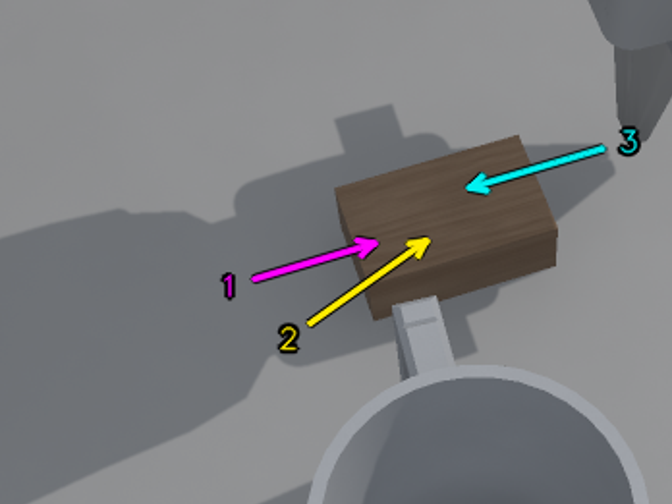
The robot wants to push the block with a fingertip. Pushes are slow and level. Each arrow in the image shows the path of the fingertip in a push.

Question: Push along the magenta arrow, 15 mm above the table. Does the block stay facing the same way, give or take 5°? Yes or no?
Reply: Yes
